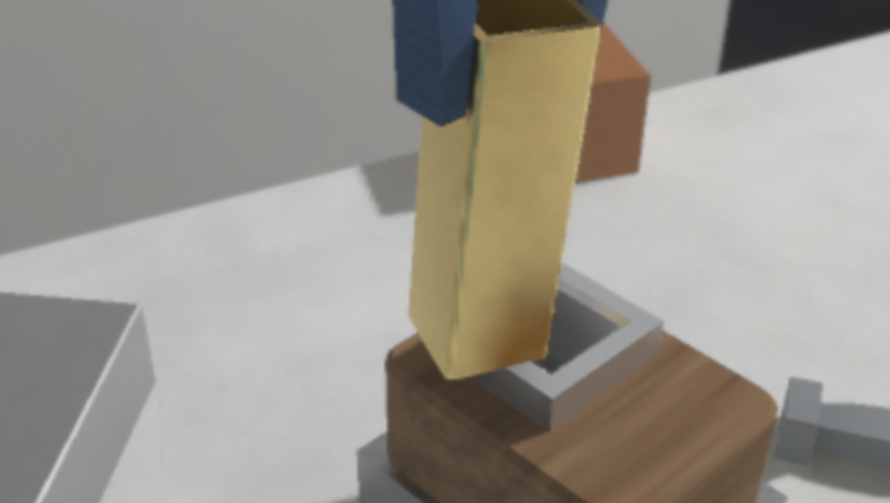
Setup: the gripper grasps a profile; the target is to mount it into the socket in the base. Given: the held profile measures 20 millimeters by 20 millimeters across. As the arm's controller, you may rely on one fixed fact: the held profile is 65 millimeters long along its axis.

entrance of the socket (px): (546, 319)
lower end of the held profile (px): (476, 334)
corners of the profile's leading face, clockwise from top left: (405, 311), (502, 291), (549, 357), (447, 381)
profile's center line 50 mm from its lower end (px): (504, 94)
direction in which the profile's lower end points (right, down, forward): [-0.07, 0.78, 0.63]
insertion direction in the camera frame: [-0.01, 0.78, 0.62]
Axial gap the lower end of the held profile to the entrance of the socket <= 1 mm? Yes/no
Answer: no
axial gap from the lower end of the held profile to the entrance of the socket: 6.5 mm
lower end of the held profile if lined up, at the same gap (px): (548, 292)
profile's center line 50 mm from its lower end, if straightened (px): (483, 91)
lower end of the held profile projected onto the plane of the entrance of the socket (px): (475, 361)
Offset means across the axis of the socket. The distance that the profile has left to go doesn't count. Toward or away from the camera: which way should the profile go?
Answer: Away from the camera
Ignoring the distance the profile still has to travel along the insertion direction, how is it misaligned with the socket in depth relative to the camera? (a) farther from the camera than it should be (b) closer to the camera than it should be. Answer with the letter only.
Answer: b
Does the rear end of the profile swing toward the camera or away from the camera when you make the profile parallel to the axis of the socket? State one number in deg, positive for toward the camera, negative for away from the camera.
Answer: 0
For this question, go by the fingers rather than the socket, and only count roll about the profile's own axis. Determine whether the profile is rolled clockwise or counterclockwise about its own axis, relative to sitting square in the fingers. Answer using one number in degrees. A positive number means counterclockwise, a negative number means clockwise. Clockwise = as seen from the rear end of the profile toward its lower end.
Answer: -21
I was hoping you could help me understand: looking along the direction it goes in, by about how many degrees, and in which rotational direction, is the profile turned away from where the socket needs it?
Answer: 21° clockwise
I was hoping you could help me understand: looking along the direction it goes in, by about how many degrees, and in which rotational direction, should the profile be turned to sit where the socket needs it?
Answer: 21° counterclockwise
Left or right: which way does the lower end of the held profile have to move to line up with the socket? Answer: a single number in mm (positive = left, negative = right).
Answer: -13.1
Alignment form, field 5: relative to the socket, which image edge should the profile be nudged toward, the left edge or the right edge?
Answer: Right edge
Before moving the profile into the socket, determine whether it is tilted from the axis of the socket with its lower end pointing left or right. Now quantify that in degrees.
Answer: left, 4 deg
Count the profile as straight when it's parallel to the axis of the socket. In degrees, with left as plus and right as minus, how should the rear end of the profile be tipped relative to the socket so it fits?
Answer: +4°
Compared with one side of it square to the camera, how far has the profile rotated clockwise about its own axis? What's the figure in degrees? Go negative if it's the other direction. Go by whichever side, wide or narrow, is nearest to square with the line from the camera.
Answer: -28
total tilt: 4 deg
